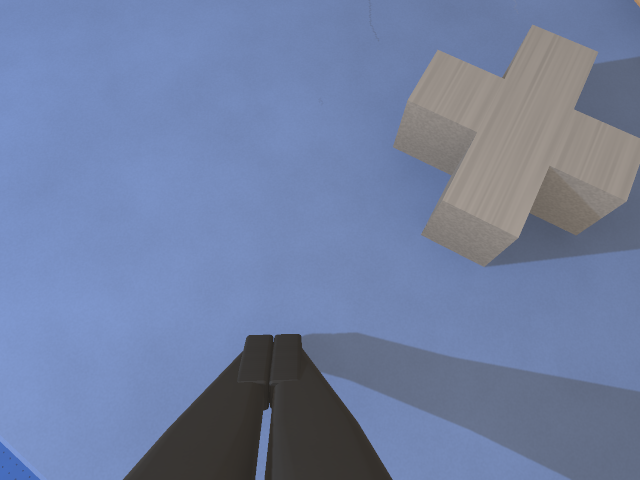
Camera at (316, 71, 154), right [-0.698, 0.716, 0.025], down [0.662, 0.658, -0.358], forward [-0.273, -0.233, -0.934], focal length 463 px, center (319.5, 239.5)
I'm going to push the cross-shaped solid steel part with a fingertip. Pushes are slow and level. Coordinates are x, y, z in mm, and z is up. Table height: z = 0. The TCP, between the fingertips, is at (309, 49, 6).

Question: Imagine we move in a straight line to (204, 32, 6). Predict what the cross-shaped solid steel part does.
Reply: It slides, and turns clockwise by about 15° (seen from above).
